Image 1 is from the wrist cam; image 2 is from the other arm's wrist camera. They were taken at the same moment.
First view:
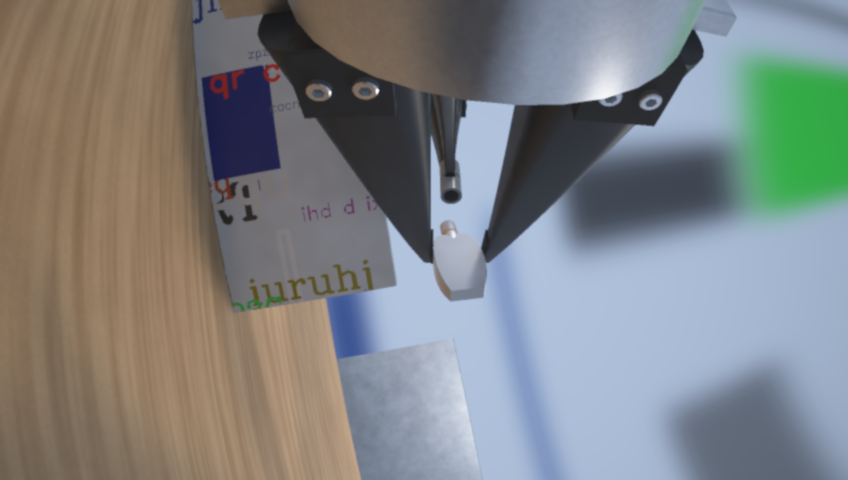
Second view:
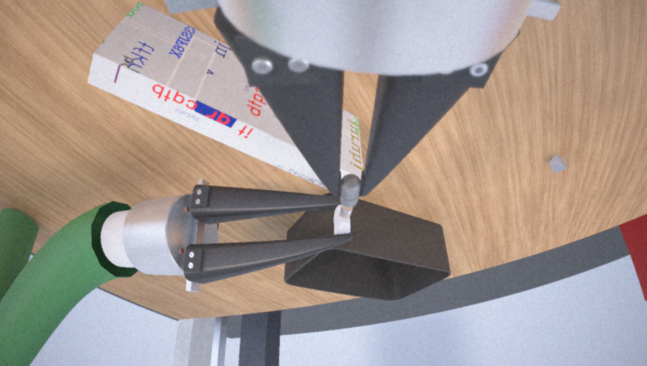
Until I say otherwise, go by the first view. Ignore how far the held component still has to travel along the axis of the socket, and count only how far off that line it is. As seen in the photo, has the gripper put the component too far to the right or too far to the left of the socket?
It has put it too far to the left.

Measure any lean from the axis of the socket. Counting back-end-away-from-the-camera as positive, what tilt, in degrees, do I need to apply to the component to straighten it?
6 degrees

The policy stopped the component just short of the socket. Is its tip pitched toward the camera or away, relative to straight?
Its tip is pitched away from the camera.

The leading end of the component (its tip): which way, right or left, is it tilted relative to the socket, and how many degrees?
Left, 9°
